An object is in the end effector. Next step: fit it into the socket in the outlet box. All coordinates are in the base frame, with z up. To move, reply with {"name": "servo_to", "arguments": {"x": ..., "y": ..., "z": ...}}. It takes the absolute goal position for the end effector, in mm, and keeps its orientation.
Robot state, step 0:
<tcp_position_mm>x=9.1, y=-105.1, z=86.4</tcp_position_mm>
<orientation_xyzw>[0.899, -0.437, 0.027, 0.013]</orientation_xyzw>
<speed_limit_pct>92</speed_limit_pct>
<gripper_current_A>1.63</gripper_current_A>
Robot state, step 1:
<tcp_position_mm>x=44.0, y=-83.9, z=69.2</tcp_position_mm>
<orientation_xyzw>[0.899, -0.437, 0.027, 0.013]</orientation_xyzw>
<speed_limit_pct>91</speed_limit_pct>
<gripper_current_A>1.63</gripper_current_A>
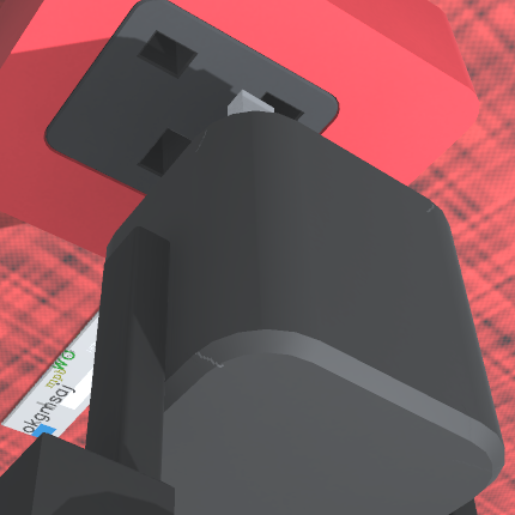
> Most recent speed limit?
91%
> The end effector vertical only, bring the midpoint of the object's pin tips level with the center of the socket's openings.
{"name": "servo_to", "arguments": {"x": 44.0, "y": -83.9, "z": 61.2}}
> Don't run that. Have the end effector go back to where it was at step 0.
{"name": "servo_to", "arguments": {"x": 9.1, "y": -105.1, "z": 86.4}}
